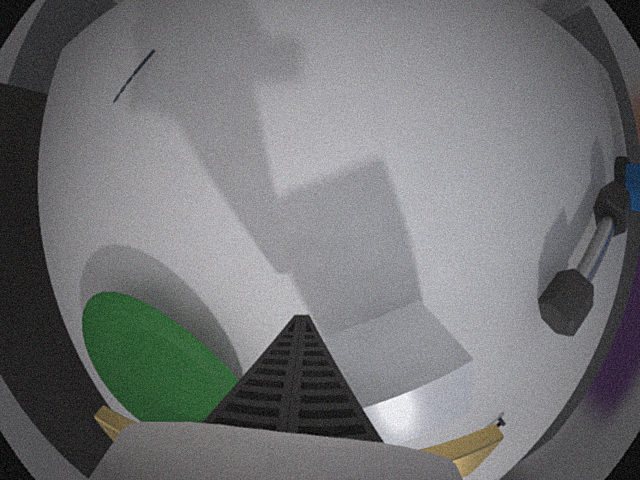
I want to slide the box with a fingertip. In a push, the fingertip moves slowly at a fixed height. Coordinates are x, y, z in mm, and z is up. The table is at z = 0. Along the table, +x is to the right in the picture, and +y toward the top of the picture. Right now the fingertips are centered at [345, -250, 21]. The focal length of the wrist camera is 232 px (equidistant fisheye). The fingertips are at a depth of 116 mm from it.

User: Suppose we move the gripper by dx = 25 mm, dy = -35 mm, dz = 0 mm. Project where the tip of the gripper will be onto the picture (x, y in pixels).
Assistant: [346, 370]

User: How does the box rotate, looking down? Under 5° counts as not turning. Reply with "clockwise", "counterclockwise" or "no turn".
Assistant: counterclockwise

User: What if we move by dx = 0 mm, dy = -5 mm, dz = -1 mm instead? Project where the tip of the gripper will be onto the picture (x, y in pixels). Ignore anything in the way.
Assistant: [302, 329]
